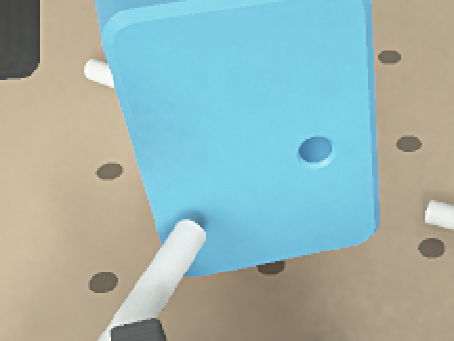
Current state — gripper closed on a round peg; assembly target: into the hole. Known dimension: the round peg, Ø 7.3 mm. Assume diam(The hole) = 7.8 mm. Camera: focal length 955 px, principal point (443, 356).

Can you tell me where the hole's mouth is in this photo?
(316, 152)
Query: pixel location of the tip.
(190, 233)
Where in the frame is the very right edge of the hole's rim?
(332, 148)
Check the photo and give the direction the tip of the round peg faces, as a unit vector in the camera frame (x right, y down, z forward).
[0.20, -0.68, 0.71]
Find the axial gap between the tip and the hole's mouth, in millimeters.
8.8 mm
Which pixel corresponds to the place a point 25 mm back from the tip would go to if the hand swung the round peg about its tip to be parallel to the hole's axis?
(208, 313)
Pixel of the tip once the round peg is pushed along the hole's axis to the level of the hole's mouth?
(185, 207)
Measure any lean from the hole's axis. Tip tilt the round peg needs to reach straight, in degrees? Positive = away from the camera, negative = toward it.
-12°
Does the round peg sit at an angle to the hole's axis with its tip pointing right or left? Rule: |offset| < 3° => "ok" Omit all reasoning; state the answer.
right
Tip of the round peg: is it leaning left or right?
Right.
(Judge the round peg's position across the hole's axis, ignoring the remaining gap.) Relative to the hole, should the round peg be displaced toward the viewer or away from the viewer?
Toward the viewer
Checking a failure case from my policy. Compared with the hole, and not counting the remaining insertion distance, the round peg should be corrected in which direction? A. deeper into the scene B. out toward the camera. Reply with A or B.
B
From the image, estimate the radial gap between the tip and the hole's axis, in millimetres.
33.5 mm
